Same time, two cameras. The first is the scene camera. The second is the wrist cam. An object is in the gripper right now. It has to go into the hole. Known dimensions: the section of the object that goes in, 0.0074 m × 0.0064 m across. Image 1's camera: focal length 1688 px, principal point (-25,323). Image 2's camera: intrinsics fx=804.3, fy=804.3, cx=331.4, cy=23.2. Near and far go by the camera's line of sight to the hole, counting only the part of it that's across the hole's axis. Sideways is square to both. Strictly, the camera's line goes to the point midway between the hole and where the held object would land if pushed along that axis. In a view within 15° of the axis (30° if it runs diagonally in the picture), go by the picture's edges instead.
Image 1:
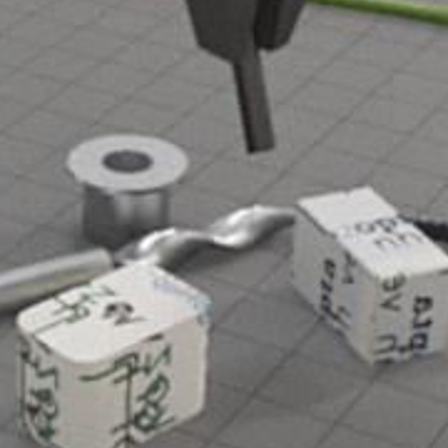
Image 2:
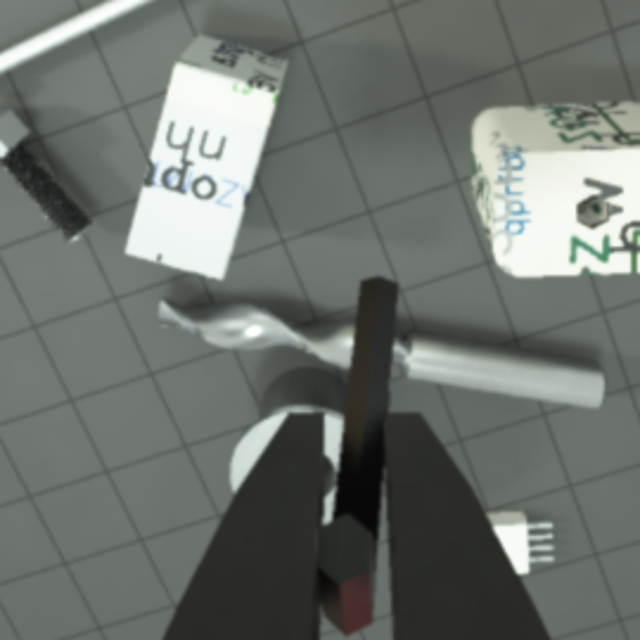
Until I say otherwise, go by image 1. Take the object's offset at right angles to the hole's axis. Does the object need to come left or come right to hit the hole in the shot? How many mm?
Left, 32 mm
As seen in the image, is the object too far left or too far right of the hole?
Too far right
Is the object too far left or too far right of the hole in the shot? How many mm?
Right, 32 mm
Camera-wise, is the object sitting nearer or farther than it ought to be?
farther
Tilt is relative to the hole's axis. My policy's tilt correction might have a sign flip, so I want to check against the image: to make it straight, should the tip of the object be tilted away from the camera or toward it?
The tip should be tilted away from the camera.
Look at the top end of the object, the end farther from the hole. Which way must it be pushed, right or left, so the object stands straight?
Right
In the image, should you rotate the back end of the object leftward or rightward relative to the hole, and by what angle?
Rightward, 13°
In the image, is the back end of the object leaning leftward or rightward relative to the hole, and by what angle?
Leftward, 13°
